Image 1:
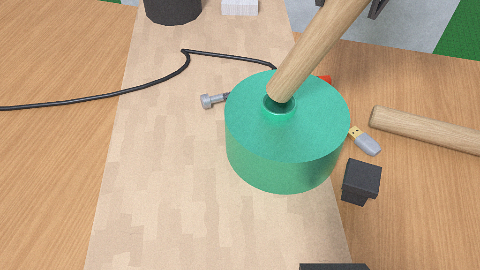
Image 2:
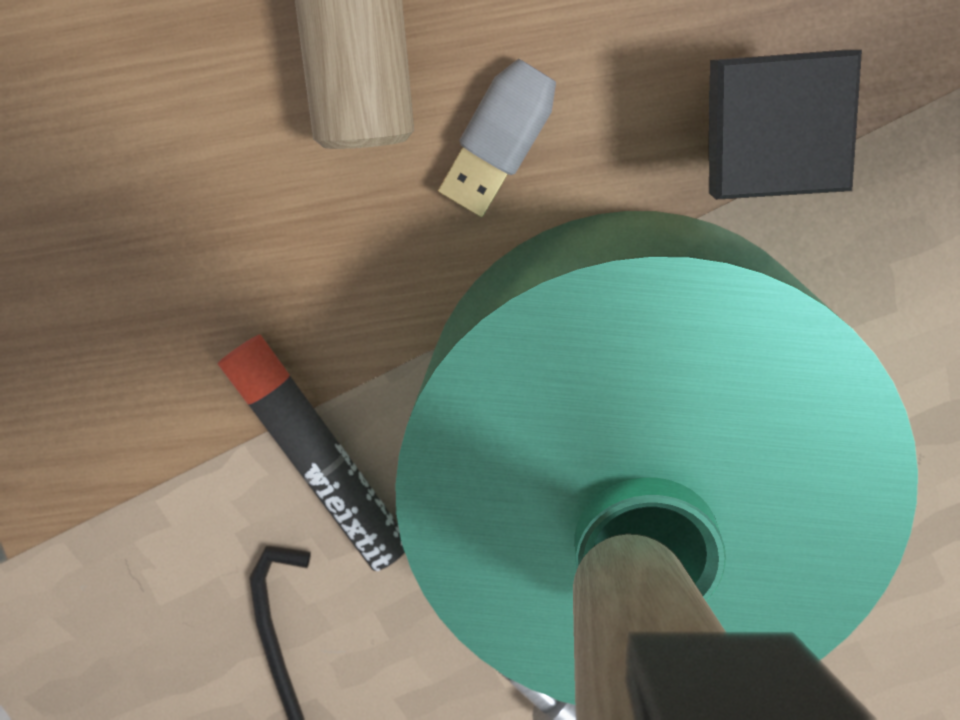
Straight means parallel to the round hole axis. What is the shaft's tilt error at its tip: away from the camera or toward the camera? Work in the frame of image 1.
The tip is off by 4° away from the camera.

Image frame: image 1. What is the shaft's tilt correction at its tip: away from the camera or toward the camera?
The tip needs 4° toward the camera.

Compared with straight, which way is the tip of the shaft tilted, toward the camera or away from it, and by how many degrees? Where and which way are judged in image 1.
Away from the camera, 4°

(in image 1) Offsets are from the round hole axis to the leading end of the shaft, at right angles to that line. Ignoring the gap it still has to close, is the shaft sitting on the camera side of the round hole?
No

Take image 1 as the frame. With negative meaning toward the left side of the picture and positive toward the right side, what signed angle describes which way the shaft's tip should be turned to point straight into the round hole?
+21°

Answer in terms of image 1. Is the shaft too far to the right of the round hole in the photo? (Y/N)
N

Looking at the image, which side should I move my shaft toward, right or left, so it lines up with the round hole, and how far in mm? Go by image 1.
Right, 2.5 mm

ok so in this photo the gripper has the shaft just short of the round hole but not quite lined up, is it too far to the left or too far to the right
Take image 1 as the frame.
too far to the left
